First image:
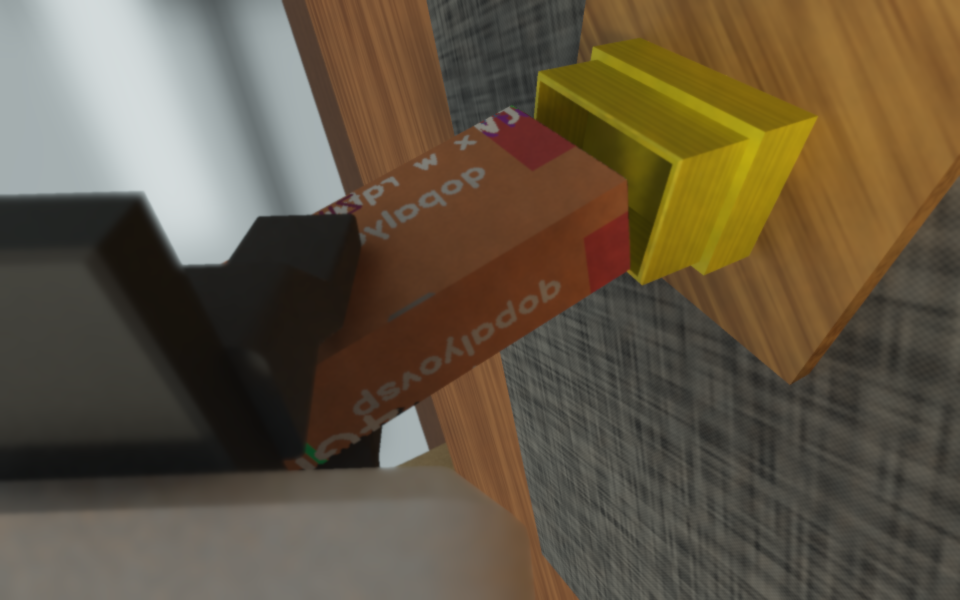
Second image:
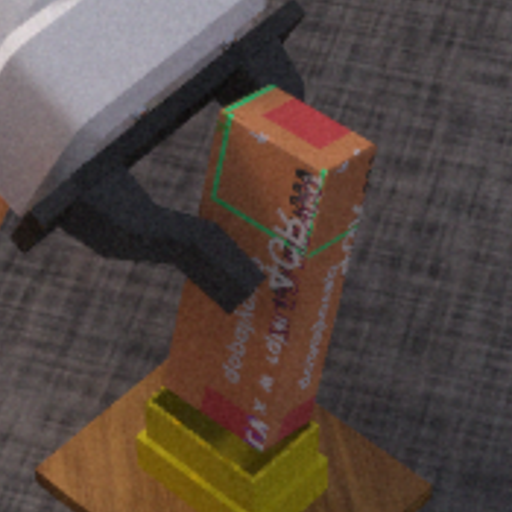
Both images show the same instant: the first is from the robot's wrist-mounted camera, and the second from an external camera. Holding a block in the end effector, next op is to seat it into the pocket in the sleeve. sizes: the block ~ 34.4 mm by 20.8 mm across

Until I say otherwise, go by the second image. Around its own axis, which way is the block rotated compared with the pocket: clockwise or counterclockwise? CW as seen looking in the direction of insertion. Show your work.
Across its tip, its midline runs from (189, 373) to (283, 437)
Matched to the pocket, that would run from (190, 372) to (281, 438)
So it's rolled about 2° counterclockwise
Final answer: Counterclockwise

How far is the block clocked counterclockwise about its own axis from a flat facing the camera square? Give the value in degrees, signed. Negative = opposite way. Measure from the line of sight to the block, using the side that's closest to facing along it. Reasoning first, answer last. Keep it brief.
Across its tip, its midline runs from (189, 373) to (283, 437)
Square to the camera, that would run from (175, 390) to (296, 419)
So it's rolled about 31° clockwise
Final answer: -31

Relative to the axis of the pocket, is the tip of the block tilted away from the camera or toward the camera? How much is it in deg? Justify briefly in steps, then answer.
If it were straight, the block would be seen about 39° from end-on
It's seen about 51° from end-on
Its back end leans 51 - 39 = 12° away from the camera, so its tip points toward the camera
Final answer: Toward, 12 degrees

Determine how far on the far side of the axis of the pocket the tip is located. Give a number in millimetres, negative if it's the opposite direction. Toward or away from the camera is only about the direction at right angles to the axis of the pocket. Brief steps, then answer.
The second image: tip at (235, 404), pocket at (231, 412)
The first image: tip at (572, 182), pocket at (587, 175)
Let g be the gap along the axis, d the offset away from the second image's camera, and s the offset to the right in the second image
s ≈ 1.3 mm
In the second image it looks 2.0 mm out along the axis: 0.62 g + 0.78 d = 2.0
In the first image it looks 3.0 mm out along the axis: 0.81 g - 0.06 d + 0.59 s = 3.0
Solving: g = 2.8 mm, d = 0.4 mm
Final answer: 0.4

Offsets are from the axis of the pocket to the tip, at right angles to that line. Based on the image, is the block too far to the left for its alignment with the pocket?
No
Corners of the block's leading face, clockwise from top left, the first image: (517, 108), (627, 179), (630, 262), (533, 184)
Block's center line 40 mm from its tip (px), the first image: (391, 288)
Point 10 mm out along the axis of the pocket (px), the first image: (543, 188)
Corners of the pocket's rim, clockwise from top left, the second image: (151, 401), (210, 351), (311, 424), (252, 476)
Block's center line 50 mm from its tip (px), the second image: (269, 254)
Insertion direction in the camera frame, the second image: [0.04, 0.73, 0.68]
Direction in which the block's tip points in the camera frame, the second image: [-0.15, 0.85, 0.51]
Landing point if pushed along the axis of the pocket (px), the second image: (235, 411)
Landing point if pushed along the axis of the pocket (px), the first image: (584, 178)
